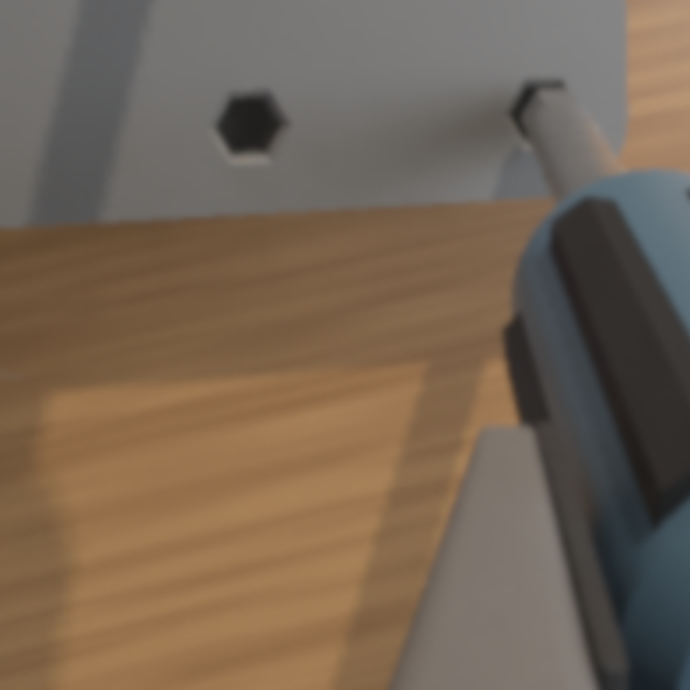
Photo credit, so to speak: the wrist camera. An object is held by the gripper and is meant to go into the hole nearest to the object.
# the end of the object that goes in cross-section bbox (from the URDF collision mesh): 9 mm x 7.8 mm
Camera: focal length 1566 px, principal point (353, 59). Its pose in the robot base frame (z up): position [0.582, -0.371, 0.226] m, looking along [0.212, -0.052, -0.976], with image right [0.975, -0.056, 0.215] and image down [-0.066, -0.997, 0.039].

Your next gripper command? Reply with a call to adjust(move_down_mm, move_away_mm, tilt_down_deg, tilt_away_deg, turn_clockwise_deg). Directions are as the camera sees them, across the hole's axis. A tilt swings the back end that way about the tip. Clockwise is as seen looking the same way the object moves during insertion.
adjust(0.0, 0.0, -12, 10, -1)
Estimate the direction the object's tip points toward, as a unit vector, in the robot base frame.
[0.23, 0.14, -0.96]
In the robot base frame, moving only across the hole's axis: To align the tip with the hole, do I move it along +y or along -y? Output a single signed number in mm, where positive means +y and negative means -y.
0.0
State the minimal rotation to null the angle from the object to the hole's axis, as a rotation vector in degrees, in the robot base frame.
[-8, 13, 0]
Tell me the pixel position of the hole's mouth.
(542, 114)
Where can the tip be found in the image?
(552, 116)
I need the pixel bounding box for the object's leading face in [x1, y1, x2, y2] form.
[526, 92, 578, 139]
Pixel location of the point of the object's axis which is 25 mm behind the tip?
(576, 163)
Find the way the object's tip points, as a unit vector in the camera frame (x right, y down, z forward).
[0.00, -0.20, 0.98]
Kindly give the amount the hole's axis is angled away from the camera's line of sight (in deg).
19.8
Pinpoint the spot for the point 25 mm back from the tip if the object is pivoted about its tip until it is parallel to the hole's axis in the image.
(620, 131)
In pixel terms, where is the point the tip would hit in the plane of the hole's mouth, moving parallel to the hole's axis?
(542, 114)
